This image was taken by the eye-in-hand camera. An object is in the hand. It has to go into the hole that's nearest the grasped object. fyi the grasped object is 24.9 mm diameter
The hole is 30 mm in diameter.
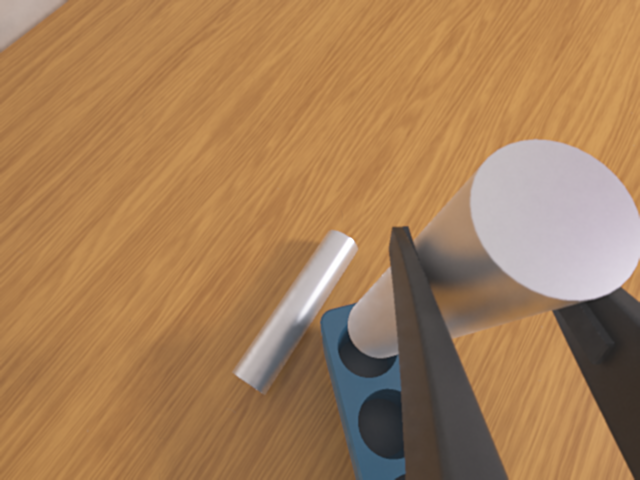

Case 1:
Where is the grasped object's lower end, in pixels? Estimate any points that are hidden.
(378, 326)
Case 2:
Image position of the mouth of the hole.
(367, 346)
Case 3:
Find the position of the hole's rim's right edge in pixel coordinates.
(397, 346)
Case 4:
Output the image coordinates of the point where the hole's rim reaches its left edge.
(337, 347)
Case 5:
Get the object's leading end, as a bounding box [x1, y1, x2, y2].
[348, 295, 408, 357]
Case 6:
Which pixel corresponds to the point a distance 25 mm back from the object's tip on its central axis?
(394, 316)
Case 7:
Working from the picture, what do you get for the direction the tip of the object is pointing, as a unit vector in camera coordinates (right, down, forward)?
[-0.05, 0.33, 0.94]
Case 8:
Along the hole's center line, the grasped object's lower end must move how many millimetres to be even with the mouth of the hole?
Can't tell exactly when looking along the axis: probably 30 to 52 mm. A side view would help.
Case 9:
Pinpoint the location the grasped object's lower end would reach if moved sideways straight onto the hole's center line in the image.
(374, 323)
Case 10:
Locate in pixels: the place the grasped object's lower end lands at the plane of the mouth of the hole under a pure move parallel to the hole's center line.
(370, 348)
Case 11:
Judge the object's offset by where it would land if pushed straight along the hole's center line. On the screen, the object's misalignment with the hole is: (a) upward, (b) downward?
(b) downward
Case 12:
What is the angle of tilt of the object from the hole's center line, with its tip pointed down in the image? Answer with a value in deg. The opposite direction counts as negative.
-6.9
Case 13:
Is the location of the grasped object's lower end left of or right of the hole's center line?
Right
